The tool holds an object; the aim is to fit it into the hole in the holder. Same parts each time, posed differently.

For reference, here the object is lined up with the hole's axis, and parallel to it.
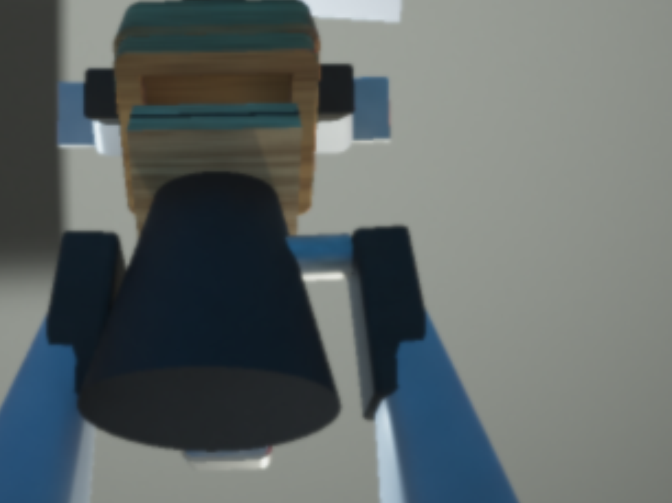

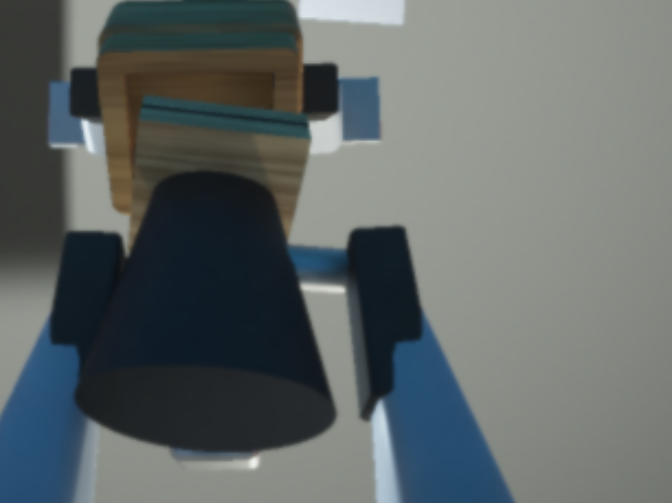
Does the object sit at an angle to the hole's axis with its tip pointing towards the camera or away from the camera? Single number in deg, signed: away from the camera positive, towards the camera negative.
0
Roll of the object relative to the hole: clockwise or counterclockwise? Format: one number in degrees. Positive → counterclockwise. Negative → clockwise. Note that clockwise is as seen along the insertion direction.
-9
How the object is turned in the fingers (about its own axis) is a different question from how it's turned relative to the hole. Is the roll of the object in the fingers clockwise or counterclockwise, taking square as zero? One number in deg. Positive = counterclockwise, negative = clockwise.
-9
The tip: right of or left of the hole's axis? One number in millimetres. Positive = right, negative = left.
+3.5
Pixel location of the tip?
(215, 168)
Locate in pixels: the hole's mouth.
(200, 139)

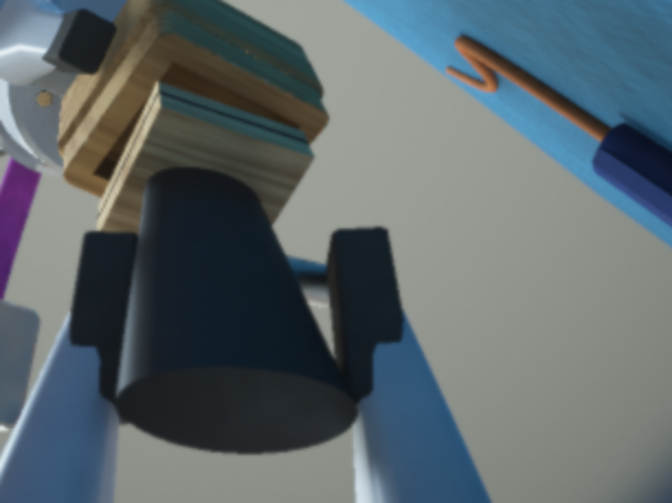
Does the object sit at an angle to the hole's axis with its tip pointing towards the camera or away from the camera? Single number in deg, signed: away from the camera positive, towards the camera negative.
+5
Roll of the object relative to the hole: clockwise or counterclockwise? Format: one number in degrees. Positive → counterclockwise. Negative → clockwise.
+9
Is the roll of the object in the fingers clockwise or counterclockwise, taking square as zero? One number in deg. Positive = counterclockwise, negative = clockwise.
-27
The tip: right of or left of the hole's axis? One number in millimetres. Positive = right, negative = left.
-0.1
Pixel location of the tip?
(198, 166)
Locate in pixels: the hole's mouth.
(196, 151)

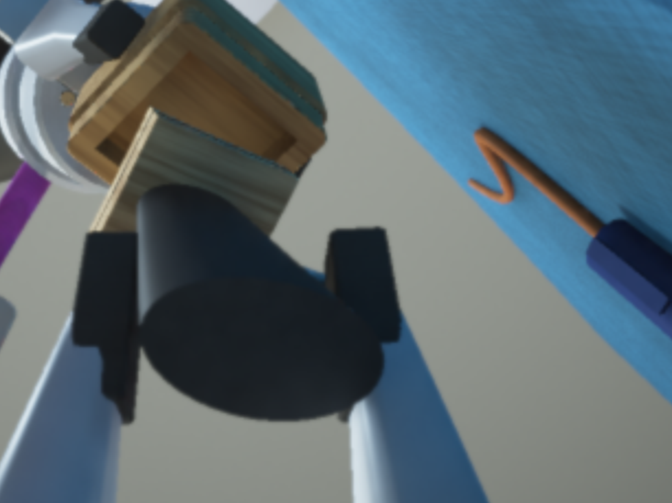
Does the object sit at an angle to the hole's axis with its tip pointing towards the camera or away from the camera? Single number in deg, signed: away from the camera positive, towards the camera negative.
+16
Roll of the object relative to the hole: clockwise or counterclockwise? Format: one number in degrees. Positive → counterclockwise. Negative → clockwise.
+14
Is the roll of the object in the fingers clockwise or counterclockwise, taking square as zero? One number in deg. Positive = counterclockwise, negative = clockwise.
-28
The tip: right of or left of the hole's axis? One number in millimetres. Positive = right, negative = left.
-1.6
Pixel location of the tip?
(184, 203)
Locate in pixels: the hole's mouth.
(195, 145)

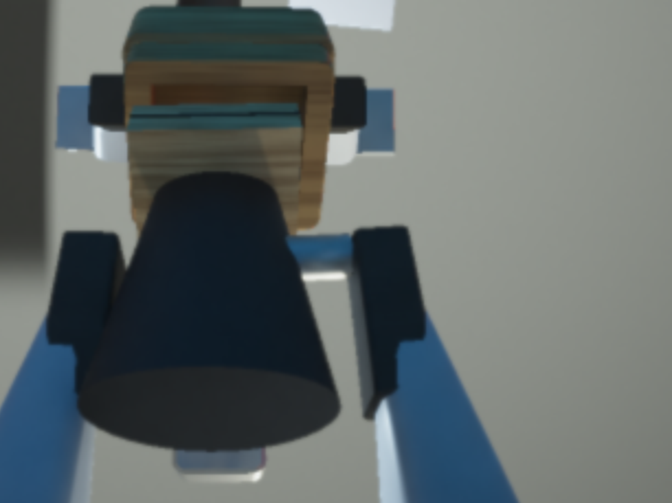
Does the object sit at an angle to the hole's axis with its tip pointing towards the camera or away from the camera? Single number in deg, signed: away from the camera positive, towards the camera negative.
0
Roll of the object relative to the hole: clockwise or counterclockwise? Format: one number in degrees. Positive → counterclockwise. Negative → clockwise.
+2
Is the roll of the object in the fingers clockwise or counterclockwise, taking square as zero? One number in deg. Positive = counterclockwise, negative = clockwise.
0
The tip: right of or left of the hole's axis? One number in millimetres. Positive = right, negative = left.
-2.1
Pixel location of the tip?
(216, 168)
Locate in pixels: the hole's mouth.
(227, 152)

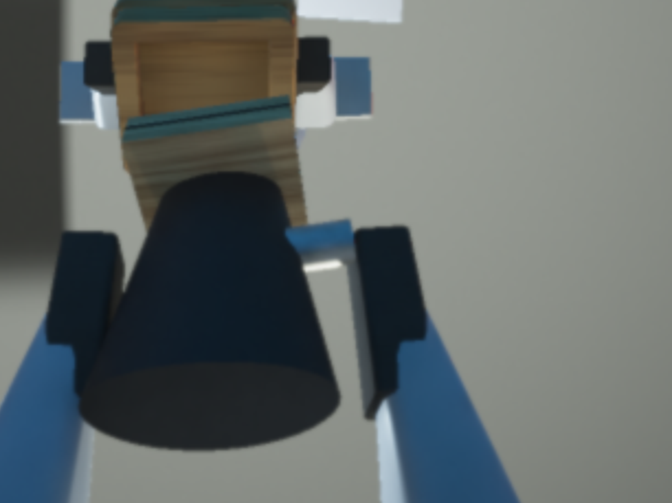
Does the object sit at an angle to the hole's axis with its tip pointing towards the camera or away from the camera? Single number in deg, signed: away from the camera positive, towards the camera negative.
+1
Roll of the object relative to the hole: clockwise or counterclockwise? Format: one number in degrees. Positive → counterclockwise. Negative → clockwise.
+9
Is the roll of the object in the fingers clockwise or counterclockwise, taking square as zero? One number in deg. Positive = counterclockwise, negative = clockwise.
+9
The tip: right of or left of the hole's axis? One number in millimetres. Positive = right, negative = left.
+4.4
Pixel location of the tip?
(222, 170)
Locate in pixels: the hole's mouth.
(204, 103)
